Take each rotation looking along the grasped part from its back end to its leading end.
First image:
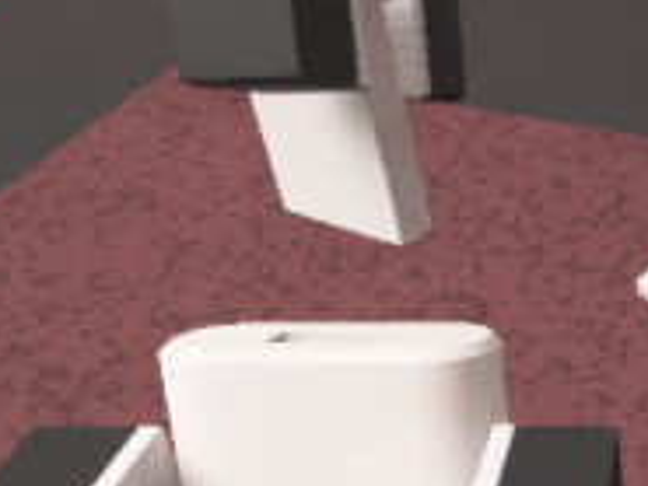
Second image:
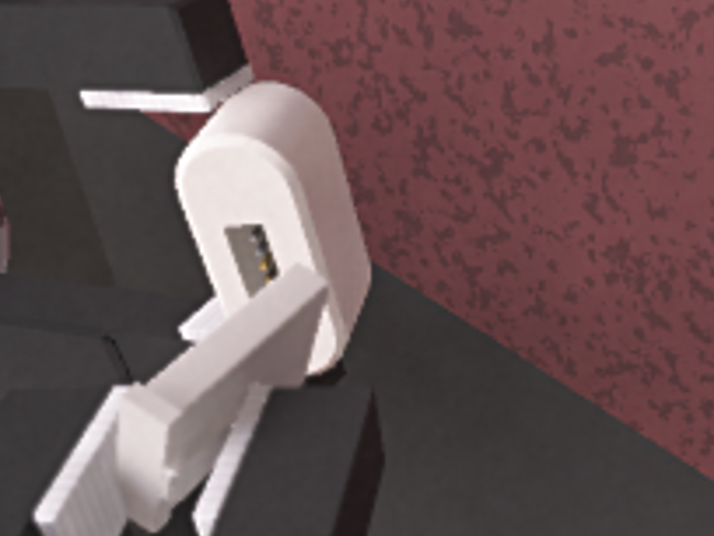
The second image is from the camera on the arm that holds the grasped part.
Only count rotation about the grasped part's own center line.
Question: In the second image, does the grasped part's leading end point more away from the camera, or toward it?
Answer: Away

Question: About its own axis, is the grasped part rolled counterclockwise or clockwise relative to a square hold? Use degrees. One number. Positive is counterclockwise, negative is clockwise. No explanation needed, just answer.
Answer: -23.4

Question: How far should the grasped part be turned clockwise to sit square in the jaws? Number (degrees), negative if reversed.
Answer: -23.4
